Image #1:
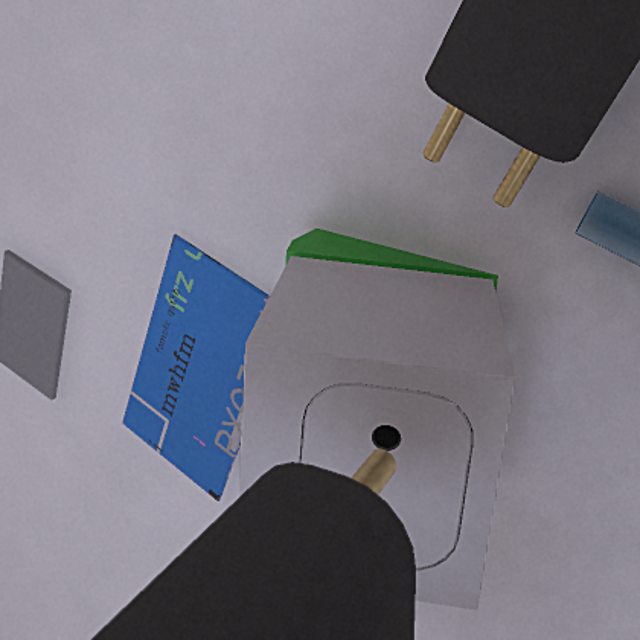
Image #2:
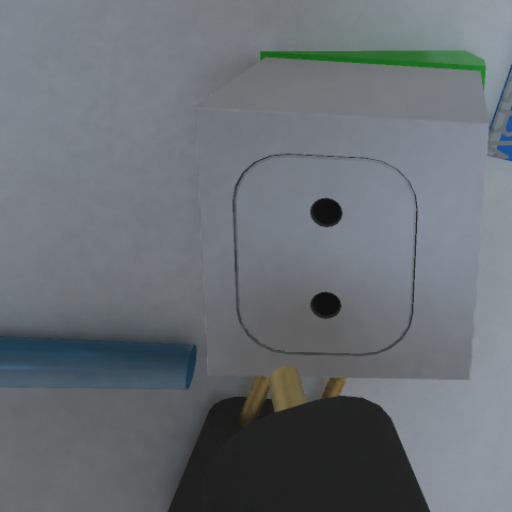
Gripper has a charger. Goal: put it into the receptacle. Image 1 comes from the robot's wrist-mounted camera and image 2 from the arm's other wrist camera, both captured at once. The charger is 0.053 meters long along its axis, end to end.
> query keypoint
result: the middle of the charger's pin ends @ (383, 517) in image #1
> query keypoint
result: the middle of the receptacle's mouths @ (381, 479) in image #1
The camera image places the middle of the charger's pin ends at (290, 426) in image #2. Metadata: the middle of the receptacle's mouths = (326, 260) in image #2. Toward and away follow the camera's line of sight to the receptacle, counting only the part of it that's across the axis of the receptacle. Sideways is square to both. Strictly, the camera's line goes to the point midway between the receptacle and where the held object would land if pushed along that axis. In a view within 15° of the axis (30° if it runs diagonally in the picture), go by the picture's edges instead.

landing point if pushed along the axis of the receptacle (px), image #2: (322, 328)
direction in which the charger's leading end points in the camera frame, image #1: [0.46, -0.17, 0.87]

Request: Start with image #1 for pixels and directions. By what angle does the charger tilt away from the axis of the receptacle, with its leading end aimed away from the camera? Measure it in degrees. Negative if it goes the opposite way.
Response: 2

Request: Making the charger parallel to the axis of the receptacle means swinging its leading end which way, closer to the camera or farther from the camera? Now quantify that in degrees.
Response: closer, 2°
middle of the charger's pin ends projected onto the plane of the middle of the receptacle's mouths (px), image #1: (391, 415)
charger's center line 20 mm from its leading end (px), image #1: (318, 610)
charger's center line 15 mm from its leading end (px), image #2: (308, 502)
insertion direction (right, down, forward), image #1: [0.10, -0.26, 0.96]

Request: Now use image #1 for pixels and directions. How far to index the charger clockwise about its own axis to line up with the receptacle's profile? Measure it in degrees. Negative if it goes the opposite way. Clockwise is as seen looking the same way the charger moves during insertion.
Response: 5

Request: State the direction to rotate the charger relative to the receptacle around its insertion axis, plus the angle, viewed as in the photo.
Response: clockwise, 5°

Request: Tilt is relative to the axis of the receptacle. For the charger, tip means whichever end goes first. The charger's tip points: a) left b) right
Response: b

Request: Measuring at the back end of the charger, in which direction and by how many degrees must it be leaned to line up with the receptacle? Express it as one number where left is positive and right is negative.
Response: -21°
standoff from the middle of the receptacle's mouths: 26.6 mm
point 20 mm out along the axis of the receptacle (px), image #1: (374, 560)

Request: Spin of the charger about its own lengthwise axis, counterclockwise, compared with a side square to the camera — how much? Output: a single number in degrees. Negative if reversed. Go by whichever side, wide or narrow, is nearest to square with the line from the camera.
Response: 28

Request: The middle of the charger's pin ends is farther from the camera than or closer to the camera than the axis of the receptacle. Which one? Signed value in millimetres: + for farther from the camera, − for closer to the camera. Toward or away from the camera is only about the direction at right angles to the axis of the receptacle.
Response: -14.5
